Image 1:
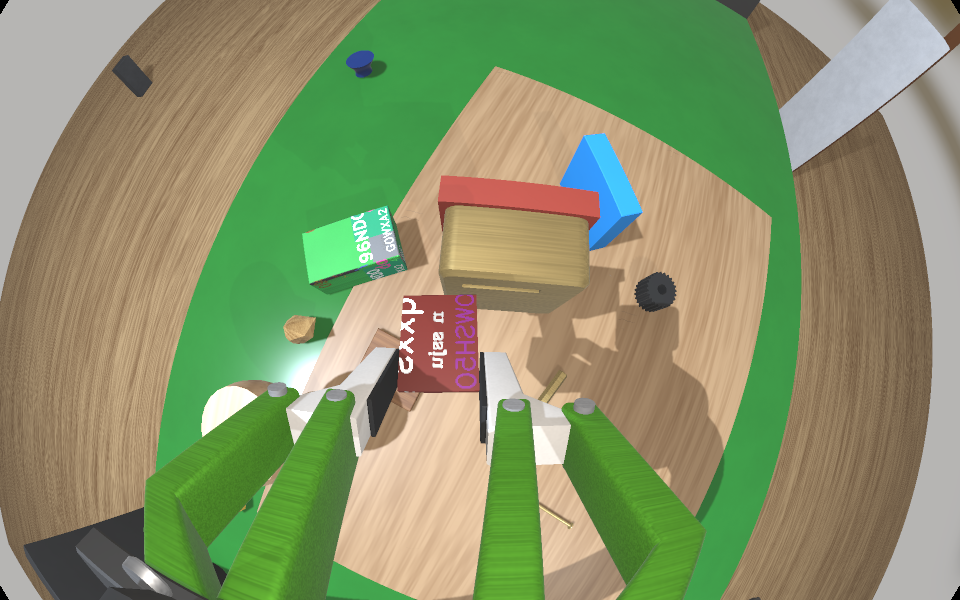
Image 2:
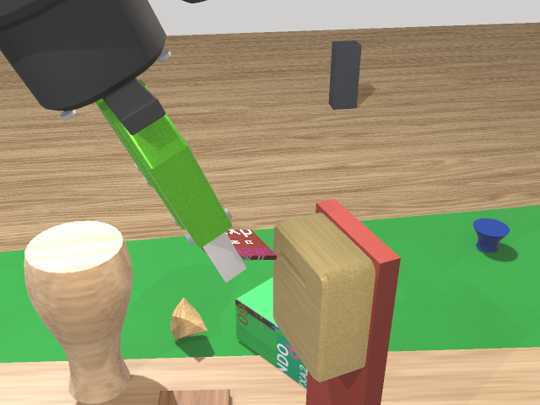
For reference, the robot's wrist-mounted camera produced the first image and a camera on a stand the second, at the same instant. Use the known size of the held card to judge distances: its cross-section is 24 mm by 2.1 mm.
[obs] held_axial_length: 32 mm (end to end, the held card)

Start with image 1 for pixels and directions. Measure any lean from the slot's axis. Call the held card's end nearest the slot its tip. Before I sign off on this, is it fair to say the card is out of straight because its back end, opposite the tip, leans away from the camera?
No
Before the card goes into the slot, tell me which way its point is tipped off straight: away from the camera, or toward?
Away
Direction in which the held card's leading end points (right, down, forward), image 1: [-0.03, -0.88, 0.48]
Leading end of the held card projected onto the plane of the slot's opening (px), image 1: (441, 283)
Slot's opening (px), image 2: (291, 267)
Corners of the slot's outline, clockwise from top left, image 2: (279, 247), (306, 279), (305, 288), (278, 255)
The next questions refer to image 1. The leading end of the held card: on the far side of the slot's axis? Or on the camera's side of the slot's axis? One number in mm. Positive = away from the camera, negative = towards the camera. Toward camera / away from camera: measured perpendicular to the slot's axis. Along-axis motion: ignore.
-1
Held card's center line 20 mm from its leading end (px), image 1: (438, 353)
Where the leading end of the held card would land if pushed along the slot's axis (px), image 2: (272, 242)
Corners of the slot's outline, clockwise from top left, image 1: (462, 283), (541, 290), (538, 293), (462, 287)
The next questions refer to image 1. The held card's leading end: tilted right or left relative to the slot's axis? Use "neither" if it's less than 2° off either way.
Left
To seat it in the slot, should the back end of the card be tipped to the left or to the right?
left
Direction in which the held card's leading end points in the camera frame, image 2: [0.83, 0.04, 0.56]
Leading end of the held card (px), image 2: (263, 244)
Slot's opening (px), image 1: (501, 288)
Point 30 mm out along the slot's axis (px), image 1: (495, 379)
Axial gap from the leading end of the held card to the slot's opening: 4 mm
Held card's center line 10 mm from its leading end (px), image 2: (244, 244)
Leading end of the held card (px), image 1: (439, 296)
